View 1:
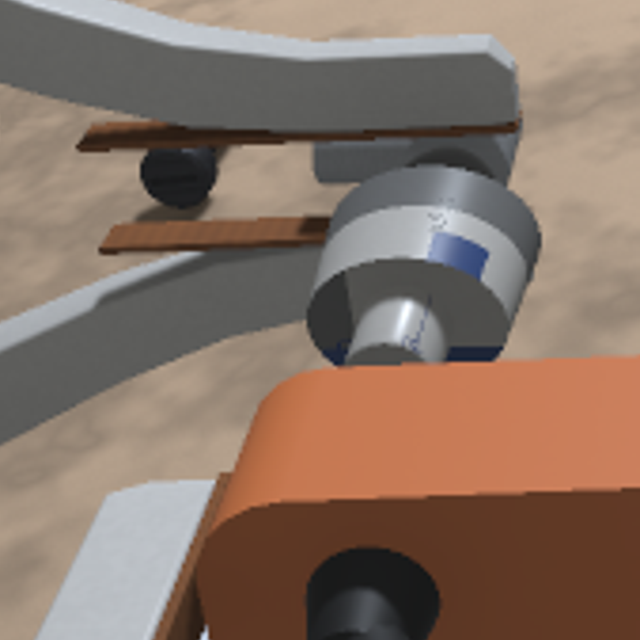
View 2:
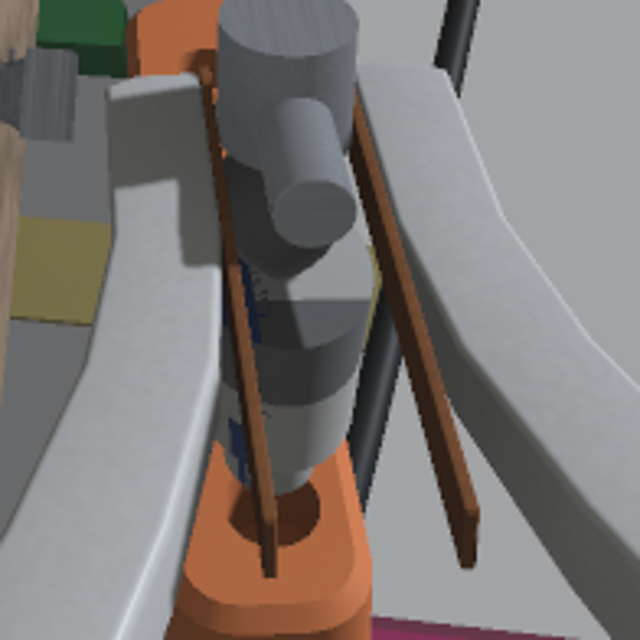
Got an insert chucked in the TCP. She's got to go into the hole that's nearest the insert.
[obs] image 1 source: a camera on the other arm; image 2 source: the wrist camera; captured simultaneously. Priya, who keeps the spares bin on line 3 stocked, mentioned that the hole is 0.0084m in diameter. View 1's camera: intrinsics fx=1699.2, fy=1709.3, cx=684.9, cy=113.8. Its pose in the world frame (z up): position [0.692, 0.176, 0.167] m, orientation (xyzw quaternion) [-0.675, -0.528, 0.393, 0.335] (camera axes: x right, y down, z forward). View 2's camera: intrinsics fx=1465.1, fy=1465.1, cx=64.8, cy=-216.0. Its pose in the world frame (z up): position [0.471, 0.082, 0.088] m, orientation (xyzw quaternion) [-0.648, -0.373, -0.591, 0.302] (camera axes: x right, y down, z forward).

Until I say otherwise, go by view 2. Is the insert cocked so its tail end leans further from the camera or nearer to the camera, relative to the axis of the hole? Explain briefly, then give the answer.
If it were straight, the insert would be seen about 40° from end-on
It's seen about 43° from end-on
Its tail end leans 43 - 40 = 3° further from the camera, so its leading end points nearer to the camera
Final answer: further
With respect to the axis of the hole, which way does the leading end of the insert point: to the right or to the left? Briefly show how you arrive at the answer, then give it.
Leading end at (269,459)
30 mm back along its center line: (281,159)
If it were straight, that would be at (267,170)
The difference has a component of 14.6 px to the right
At about 13.66 px/mm, that's 14.6 / 13.66 = 1.1 mm
Its tail end leans asin(1.1 / 30) = 2° that way, so its leading end points to the left
Final answer: left
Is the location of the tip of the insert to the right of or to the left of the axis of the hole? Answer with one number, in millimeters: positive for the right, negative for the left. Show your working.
Leading end at (269,459), hole at (271,504)
Gap along the axis ≈ 9.2 mm
Pushed straight in, it lands at (269,535)
Its miss has a component of 2.4 px to the left
Scale that way ≈ 11.78 px/mm
Offset = 2.4 / 11.78 = 0.2 mm
Final answer: -0.2
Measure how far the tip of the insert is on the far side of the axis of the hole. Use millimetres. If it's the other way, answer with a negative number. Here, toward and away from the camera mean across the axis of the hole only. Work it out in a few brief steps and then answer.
View 2: leading end at (269,459), hole at (271,504)
View 1: leading end at (389,381), hole at (410,446)
Let g be the gap along the axis, d the offset away from view 2's camera, and s the offset to the right in view 2
s ≈ -0.2 mm
In view 2 it looks 3.3 mm out along the axis: 0.63 g + 0.78 d = 3.3
In view 1 it looks -2.7 mm across the axis (right is positive): 0.91 d - 0.42 s = -2.7
Solving: g = 9.0 mm, d = -3.1 mm
Final answer: -3.1
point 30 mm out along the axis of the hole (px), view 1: (461,238)
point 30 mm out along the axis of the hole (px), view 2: (270,237)
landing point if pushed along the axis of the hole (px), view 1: (368,454)
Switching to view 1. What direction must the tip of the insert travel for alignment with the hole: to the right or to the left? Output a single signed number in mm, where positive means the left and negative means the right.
-2.7
